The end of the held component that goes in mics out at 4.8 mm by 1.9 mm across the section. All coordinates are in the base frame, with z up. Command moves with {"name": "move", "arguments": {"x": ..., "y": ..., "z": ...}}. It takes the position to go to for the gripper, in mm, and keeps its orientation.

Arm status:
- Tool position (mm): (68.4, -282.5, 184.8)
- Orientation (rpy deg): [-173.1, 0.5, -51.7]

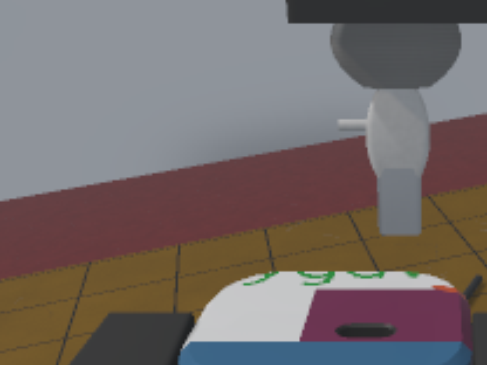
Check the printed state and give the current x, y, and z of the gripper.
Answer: (68.4, -282.5, 184.8)
